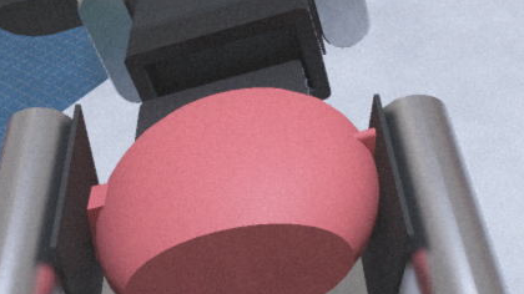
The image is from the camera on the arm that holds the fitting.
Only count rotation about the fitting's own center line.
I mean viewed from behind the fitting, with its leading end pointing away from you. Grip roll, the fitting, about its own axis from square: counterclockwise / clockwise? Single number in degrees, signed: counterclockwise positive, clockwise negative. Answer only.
16

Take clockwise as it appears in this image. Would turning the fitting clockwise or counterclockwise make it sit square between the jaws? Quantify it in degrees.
clockwise, 16°
